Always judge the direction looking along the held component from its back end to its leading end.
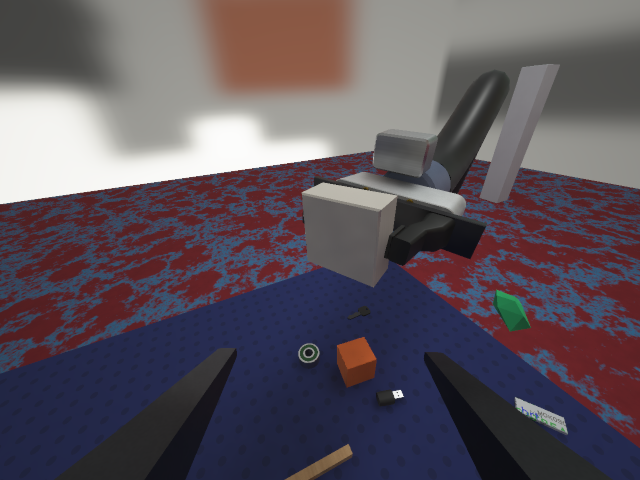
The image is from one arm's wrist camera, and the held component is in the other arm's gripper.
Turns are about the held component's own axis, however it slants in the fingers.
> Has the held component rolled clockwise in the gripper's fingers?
yes
